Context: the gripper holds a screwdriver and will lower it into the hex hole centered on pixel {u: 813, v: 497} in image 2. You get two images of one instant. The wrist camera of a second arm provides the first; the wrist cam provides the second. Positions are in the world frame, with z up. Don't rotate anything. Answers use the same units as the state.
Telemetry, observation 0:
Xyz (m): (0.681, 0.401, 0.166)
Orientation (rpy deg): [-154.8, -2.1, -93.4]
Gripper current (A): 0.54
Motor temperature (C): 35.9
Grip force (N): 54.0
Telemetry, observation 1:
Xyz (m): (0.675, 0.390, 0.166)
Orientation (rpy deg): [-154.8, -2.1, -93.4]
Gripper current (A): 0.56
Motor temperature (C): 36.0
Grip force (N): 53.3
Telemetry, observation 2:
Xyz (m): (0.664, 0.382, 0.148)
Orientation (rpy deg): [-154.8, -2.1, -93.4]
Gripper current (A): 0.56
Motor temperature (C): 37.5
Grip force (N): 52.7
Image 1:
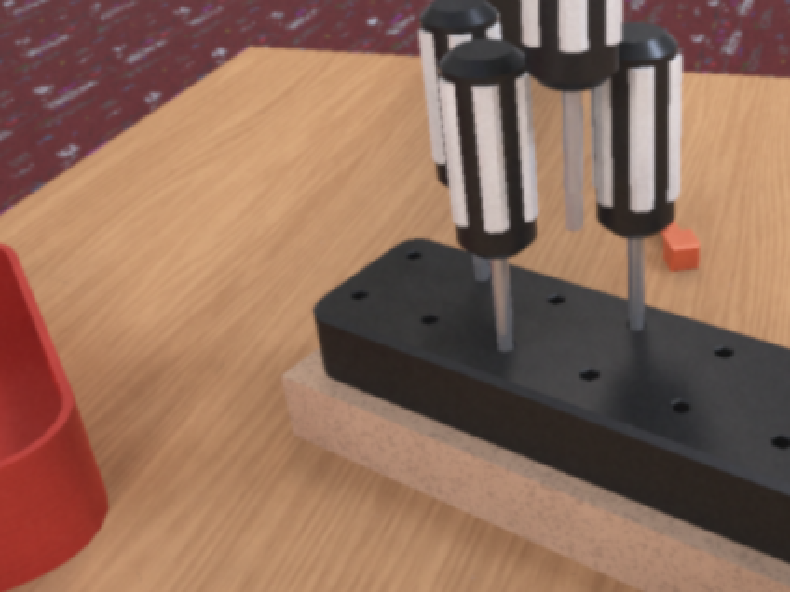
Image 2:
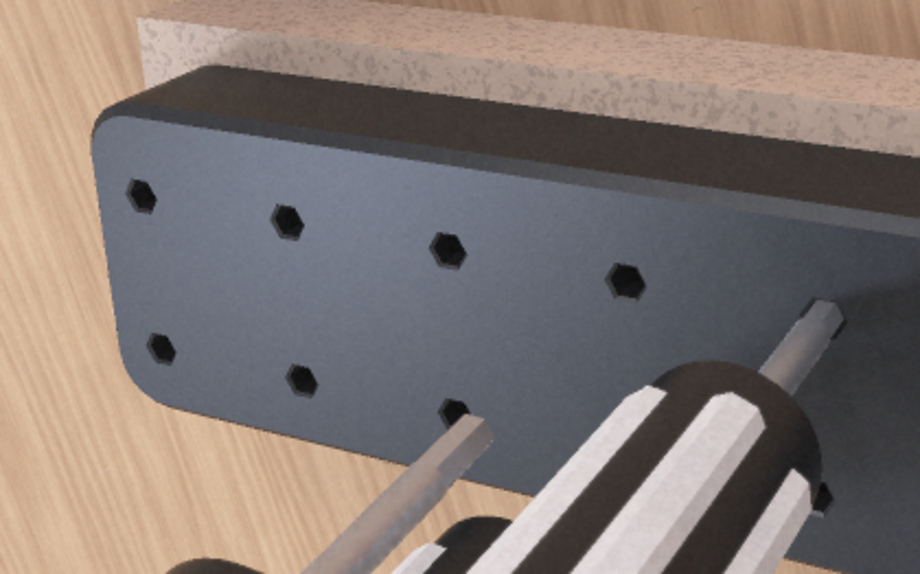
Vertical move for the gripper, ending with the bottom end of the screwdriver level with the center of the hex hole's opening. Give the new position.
(0.664, 0.382, 0.106)
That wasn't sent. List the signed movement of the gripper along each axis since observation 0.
(-0.017, -0.019, -0.018)
